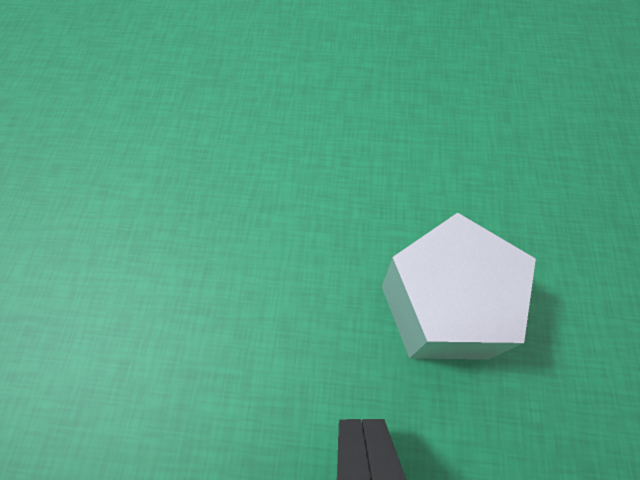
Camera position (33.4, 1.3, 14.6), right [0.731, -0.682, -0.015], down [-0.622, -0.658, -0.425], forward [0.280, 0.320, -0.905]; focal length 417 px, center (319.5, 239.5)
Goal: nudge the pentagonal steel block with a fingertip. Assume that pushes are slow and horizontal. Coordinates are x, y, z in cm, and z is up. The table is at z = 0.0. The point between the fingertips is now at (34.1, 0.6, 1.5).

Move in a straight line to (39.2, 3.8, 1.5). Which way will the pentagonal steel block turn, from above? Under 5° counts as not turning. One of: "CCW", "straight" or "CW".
CW

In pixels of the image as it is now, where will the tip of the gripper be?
(400, 249)
